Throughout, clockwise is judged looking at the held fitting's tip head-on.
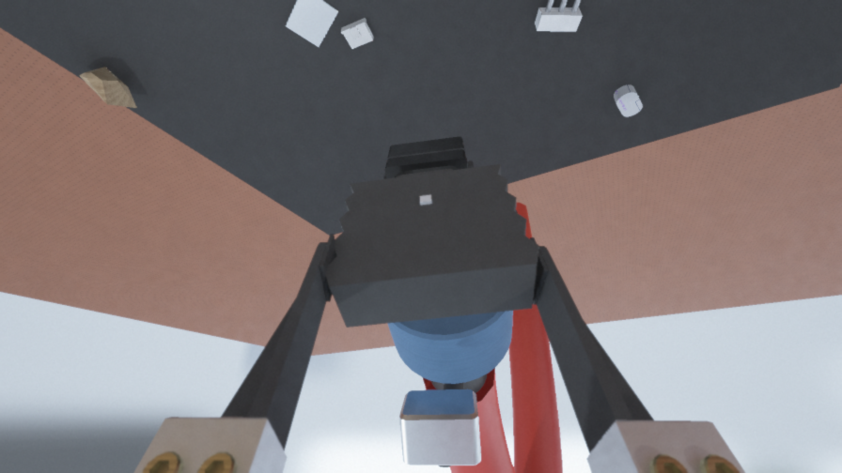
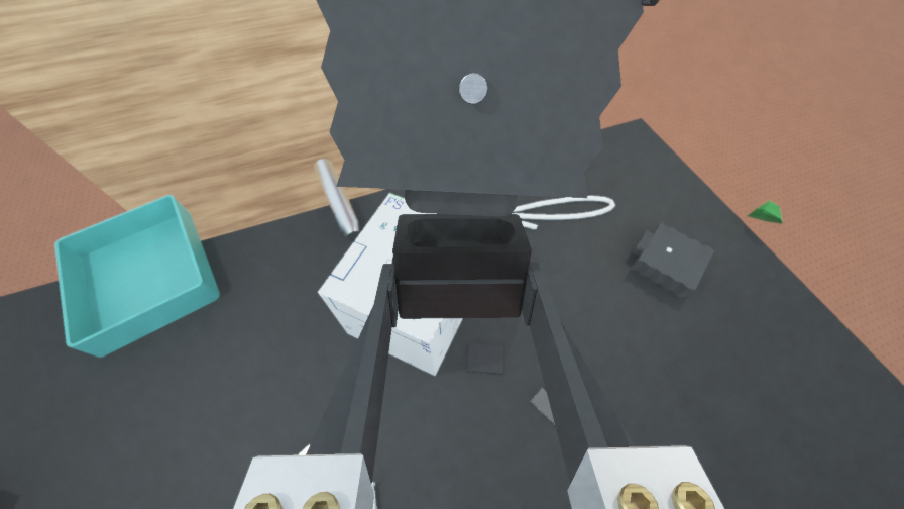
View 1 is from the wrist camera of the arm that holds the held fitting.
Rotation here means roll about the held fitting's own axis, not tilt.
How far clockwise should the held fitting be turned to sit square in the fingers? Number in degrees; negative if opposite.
-9
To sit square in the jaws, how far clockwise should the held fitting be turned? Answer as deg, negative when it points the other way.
-9
